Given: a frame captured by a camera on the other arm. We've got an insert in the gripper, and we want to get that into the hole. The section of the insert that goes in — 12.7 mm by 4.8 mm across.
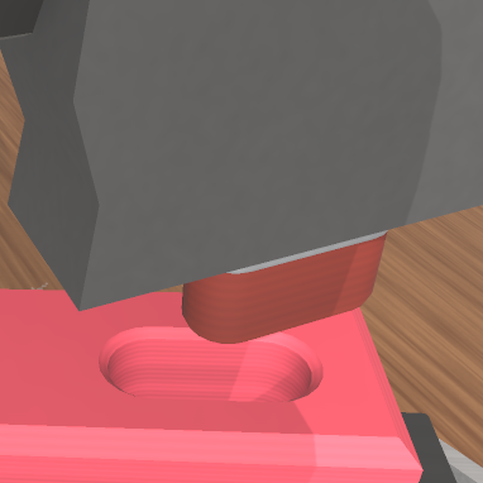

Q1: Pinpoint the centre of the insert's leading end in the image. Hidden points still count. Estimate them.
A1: [277, 304]
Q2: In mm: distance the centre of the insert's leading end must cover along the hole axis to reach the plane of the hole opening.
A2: 7.1 mm
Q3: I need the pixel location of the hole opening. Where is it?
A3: [209, 362]
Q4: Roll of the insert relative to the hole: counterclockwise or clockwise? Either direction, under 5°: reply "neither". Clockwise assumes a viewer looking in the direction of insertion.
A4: Counterclockwise
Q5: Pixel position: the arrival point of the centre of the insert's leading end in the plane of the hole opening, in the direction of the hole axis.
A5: [263, 389]
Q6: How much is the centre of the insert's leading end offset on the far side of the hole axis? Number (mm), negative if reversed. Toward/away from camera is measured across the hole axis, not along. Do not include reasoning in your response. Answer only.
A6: -1.9
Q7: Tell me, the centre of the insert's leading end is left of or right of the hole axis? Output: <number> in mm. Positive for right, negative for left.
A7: 3.9
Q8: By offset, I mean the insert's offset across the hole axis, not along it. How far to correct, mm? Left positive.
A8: 3.9 mm
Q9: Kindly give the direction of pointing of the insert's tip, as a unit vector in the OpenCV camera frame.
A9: [0.03, 0.81, 0.58]
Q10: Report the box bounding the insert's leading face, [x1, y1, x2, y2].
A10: [187, 269, 366, 343]
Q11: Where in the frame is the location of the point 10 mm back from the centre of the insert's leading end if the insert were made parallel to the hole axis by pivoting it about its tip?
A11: [301, 156]
